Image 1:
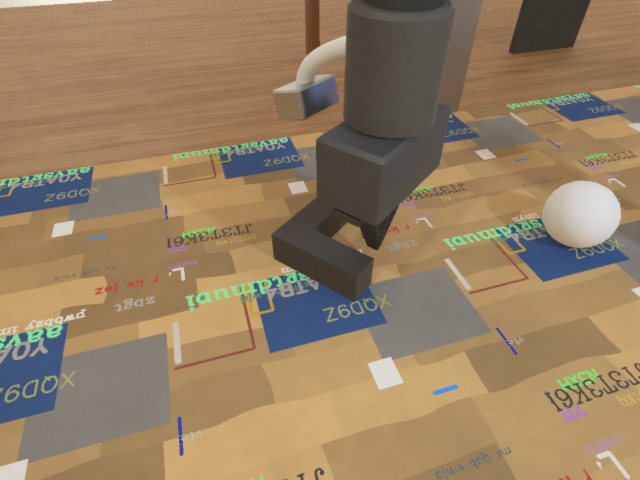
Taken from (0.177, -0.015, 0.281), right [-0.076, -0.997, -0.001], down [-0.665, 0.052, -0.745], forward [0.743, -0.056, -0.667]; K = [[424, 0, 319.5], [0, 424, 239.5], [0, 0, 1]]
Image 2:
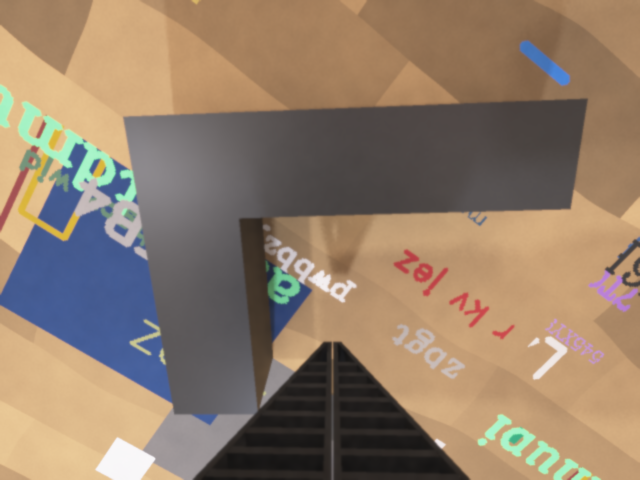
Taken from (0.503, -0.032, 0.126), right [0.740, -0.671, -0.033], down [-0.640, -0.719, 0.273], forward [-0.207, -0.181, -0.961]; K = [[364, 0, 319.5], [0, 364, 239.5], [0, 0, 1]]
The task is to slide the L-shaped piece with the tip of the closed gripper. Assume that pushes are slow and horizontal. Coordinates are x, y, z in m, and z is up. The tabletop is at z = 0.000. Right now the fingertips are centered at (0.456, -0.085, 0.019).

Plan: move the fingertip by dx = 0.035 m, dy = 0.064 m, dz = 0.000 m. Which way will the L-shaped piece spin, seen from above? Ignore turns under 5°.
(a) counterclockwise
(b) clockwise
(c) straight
c
